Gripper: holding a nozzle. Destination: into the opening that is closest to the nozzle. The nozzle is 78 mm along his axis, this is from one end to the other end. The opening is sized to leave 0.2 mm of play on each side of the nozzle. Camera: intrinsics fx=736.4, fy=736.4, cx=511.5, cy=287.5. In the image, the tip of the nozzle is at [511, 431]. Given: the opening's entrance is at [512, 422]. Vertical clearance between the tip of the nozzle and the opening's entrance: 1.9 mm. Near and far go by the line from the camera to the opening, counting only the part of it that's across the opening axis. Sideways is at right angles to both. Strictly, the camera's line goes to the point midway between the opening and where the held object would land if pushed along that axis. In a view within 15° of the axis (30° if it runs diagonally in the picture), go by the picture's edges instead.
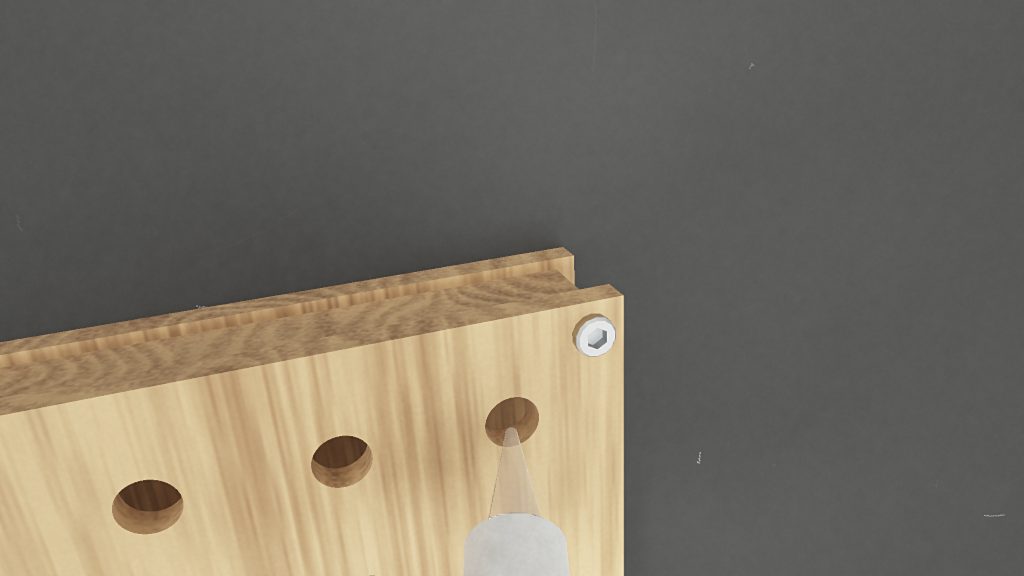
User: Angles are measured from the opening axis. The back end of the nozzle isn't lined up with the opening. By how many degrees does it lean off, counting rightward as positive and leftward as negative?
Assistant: -21°

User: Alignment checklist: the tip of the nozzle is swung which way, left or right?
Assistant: right
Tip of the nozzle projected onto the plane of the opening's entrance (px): [507, 425]
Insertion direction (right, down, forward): [-0.31, -0.35, 0.88]
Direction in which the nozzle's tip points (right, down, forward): [-0.03, -0.57, 0.82]
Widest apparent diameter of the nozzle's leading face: 11 px
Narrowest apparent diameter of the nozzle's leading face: 8 px

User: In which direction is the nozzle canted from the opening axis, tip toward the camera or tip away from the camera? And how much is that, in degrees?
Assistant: 5 deg toward
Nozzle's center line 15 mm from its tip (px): [513, 508]
